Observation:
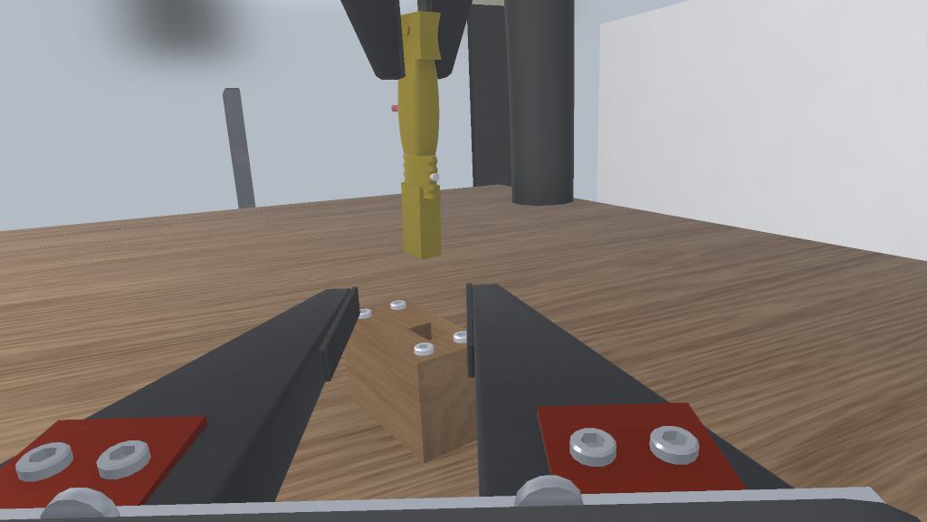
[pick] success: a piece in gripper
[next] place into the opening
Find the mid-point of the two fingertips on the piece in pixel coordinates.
[414, 78]

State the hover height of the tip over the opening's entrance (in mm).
22.9

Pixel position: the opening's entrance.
[429, 331]

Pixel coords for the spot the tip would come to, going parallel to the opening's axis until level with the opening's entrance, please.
[426, 325]

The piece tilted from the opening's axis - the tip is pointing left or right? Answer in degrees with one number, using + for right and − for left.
-2

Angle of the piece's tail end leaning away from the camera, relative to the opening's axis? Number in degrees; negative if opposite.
-4

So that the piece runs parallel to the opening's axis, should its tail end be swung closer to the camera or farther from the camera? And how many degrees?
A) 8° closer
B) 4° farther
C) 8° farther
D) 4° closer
B

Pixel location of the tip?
[422, 253]

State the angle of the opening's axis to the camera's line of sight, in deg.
69

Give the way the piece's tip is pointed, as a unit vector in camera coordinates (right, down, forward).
[0.00, 0.95, 0.30]

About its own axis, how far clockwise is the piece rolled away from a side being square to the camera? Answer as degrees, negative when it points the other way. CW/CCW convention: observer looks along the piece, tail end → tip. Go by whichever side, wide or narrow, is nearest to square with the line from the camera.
-30

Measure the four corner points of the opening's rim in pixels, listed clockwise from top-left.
[407, 328], [430, 322], [452, 333], [428, 340]

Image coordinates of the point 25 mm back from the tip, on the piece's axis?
[419, 170]

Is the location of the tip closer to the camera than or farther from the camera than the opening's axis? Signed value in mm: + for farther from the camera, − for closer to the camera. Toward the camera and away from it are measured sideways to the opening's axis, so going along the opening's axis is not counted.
5.1

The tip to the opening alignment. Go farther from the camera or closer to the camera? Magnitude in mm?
5.1 mm closer

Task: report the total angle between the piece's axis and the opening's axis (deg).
4
